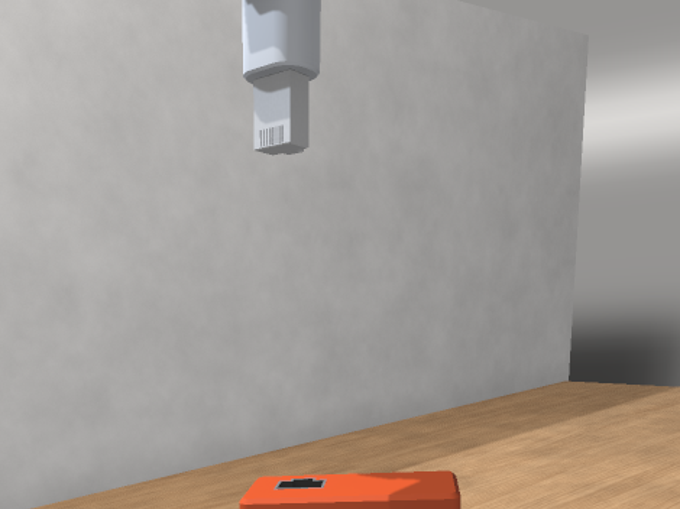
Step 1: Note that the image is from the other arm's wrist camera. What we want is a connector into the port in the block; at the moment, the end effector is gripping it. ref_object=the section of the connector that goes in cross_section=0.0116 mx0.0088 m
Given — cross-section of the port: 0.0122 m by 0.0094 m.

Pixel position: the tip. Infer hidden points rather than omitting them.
[281, 149]
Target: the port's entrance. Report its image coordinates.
[300, 484]
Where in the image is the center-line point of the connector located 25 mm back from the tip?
[281, 27]
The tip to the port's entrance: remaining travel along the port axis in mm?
82.6 mm
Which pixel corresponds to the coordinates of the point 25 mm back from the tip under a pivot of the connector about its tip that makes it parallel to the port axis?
[272, 25]
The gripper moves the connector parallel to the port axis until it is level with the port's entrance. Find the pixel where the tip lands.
[304, 484]
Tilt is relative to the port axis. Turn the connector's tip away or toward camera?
away
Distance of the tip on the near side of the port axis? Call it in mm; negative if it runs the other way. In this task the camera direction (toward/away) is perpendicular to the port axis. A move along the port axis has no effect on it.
0.2
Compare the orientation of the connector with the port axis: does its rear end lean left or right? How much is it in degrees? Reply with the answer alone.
Right, 4.5°
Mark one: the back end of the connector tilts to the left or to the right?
right
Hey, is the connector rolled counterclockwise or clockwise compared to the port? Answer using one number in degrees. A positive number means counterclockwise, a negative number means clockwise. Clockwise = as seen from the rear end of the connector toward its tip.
-32.4
